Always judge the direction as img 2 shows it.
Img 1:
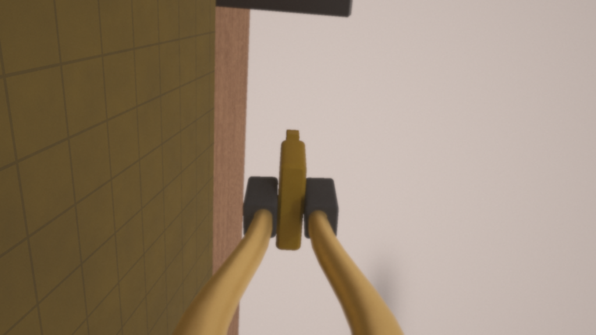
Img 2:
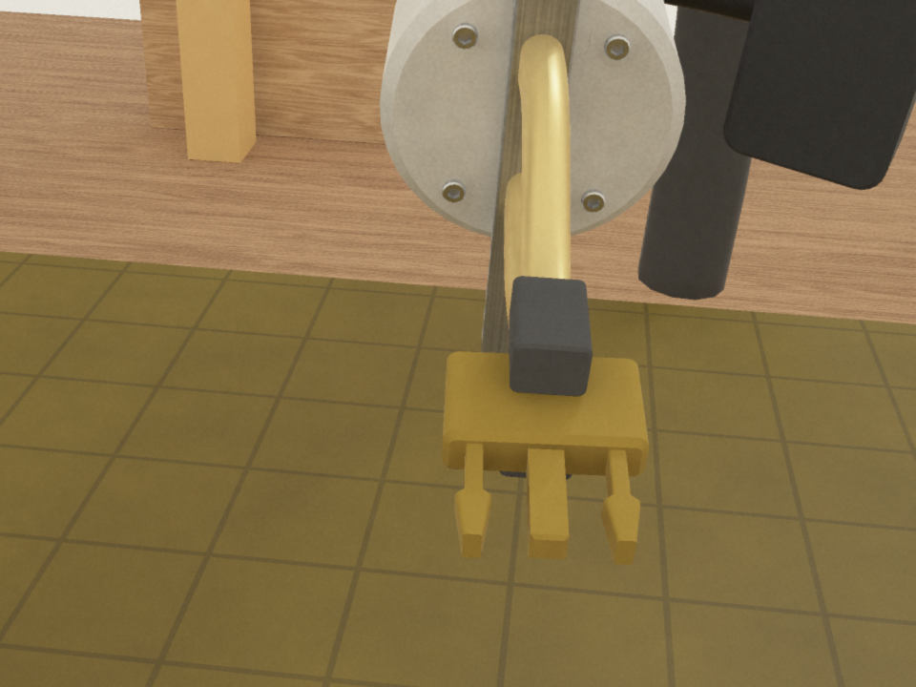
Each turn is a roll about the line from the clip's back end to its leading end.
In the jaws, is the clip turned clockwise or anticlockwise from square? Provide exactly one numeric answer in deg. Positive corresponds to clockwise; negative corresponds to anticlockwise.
-2

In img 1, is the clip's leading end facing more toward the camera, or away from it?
away
